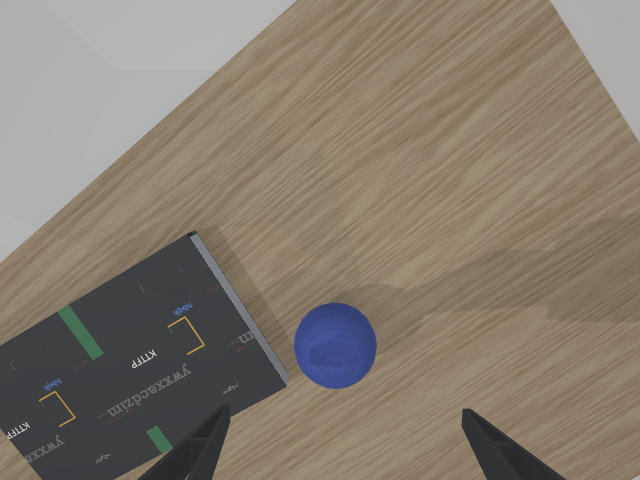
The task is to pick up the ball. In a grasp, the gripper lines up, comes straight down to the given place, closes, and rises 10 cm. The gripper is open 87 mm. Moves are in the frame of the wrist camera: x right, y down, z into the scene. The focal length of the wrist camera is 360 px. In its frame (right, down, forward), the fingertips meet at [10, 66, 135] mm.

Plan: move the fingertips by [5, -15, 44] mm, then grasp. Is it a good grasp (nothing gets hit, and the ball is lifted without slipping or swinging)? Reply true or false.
true
